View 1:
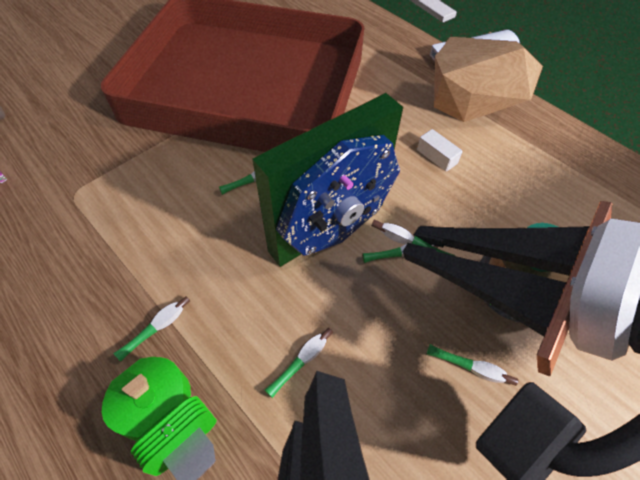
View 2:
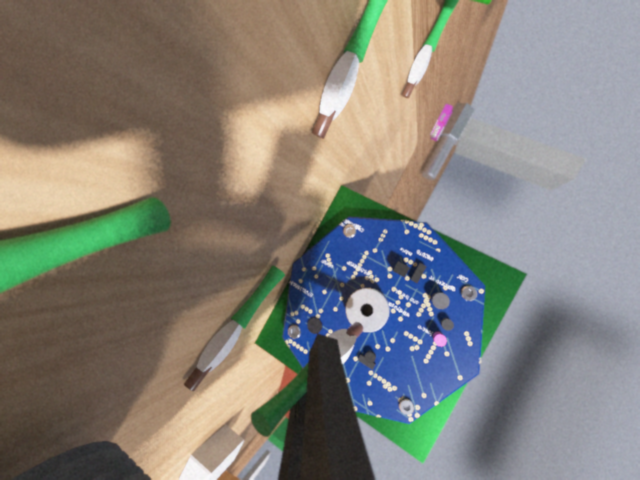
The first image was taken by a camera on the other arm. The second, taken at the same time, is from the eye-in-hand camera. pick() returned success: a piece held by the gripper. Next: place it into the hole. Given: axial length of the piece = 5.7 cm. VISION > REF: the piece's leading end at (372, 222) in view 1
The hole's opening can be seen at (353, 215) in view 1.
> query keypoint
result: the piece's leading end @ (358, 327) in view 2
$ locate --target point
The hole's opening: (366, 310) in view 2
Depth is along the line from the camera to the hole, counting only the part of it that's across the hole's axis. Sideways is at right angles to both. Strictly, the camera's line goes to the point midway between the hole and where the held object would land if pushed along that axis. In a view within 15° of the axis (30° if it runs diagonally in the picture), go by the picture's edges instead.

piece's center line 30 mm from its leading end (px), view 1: (414, 242)
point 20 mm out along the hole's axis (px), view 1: (372, 235)
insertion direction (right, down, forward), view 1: [-0.59, -0.68, 0.44]
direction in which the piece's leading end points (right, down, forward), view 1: [-0.90, -0.43, 0.11]
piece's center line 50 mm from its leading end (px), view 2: (277, 407)
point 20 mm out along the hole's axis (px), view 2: (361, 314)
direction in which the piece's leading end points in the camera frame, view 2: [0.56, -0.24, 0.79]
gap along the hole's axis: 12.5 mm
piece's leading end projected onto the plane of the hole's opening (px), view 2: (362, 323)
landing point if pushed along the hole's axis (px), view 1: (360, 210)

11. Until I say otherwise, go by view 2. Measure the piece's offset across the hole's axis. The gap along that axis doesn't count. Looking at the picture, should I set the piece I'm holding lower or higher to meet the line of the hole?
higher

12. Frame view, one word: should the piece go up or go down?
up

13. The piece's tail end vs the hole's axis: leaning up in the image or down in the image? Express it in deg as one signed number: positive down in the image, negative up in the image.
20

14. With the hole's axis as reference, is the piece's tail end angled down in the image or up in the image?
down

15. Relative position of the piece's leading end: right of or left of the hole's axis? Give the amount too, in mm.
left, 2.3 mm

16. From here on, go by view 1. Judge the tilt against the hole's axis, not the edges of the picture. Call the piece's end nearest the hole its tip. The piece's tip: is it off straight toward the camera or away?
Toward, by 22°.

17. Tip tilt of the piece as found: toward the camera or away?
As found, the tip is tilted 22° toward the camera.
